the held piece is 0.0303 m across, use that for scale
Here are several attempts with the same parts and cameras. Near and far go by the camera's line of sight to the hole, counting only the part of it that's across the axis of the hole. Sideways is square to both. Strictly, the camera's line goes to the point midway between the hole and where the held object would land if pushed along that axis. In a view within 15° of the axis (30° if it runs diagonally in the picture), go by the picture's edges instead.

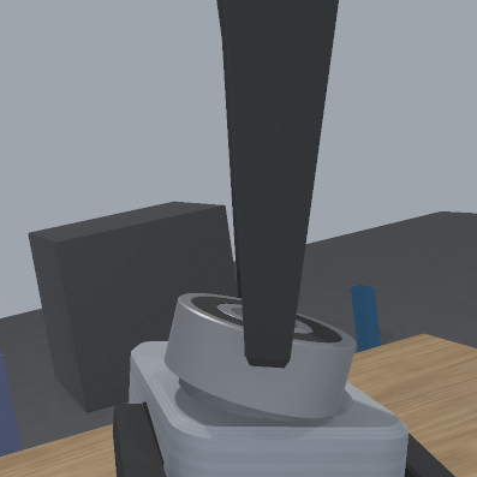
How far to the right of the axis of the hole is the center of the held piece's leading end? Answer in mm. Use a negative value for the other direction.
-2.5
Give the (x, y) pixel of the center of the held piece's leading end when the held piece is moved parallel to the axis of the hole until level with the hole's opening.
(247, 397)

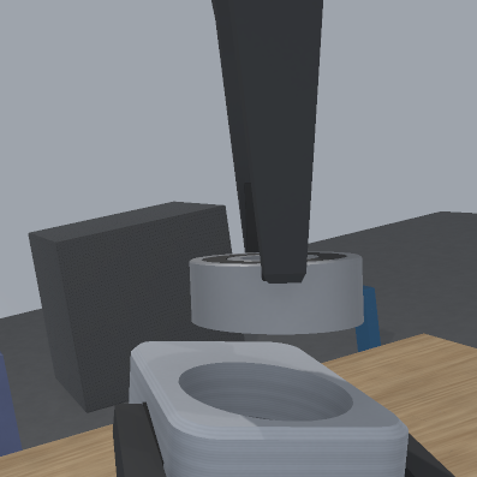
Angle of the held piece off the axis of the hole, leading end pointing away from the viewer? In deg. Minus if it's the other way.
-4
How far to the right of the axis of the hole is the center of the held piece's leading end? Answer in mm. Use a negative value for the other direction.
+1.2
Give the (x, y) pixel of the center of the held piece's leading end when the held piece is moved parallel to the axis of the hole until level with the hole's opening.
(269, 383)

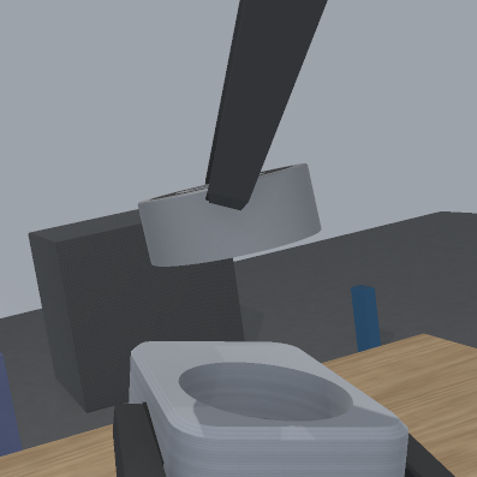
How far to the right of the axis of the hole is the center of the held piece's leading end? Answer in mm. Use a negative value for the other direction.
-6.7
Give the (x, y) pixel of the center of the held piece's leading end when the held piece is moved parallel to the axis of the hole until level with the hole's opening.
(225, 384)

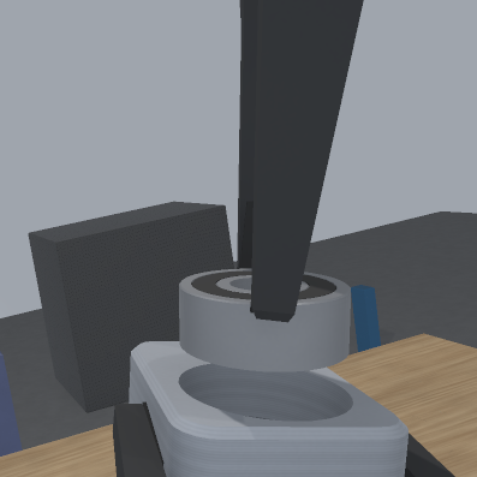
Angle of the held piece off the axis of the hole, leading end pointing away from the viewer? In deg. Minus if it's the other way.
+2
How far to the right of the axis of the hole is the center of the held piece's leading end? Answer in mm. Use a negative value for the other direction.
-0.8
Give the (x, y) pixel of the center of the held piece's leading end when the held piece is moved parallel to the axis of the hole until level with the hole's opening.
(258, 382)

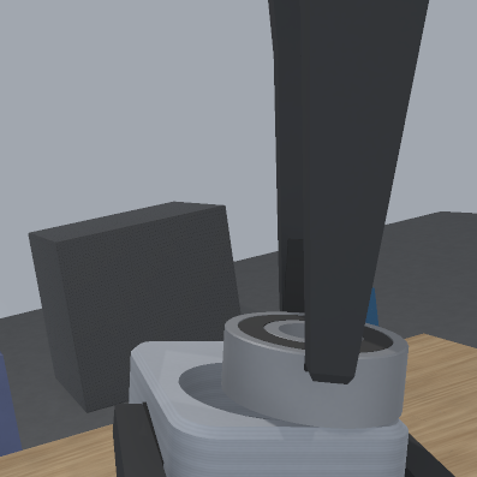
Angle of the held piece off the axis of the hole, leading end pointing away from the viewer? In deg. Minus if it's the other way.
0
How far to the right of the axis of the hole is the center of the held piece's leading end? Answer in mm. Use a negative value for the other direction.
+7.8
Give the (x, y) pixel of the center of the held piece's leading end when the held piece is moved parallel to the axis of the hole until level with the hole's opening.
(307, 394)

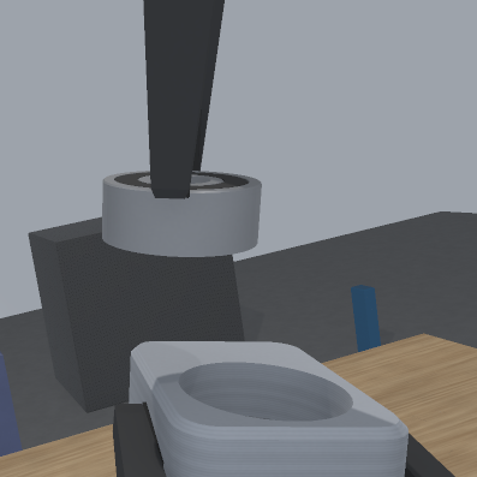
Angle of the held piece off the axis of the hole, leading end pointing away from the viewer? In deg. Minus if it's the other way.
+6
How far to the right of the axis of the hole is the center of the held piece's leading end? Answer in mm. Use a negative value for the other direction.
-17.2
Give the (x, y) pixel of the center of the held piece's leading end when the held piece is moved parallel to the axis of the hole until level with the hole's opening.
(171, 365)

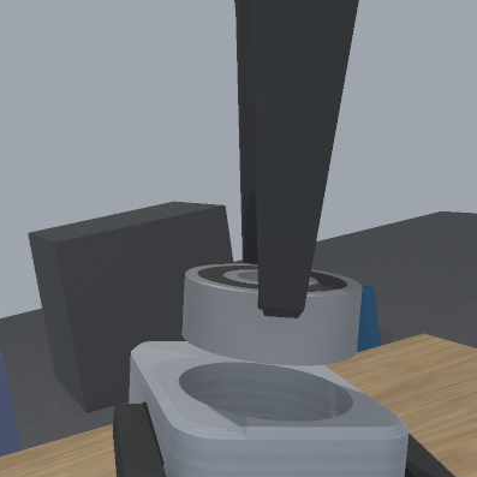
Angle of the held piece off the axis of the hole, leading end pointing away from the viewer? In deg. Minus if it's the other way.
0
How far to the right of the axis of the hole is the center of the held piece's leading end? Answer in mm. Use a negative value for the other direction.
0.0
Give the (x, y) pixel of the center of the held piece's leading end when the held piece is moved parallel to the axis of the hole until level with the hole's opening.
(262, 388)

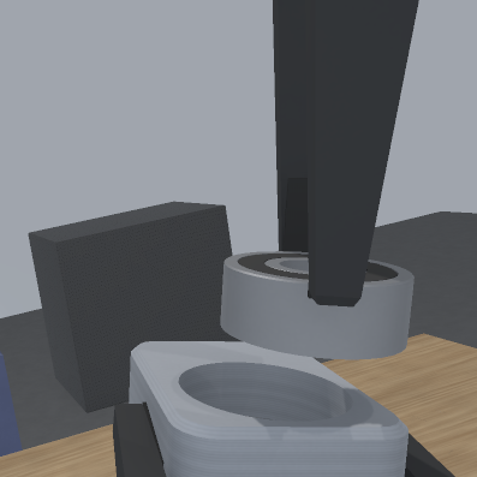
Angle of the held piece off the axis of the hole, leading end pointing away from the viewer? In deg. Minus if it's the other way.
+1
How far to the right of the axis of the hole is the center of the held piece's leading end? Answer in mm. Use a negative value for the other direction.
+7.2
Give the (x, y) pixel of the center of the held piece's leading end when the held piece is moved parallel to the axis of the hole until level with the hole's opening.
(303, 398)
